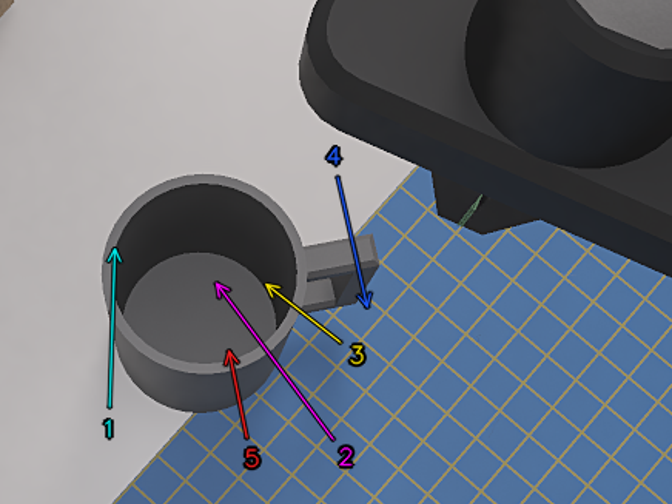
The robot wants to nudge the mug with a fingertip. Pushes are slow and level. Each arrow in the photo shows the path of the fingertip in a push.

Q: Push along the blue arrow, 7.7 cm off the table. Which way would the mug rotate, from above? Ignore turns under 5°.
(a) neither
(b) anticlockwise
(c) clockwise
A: c
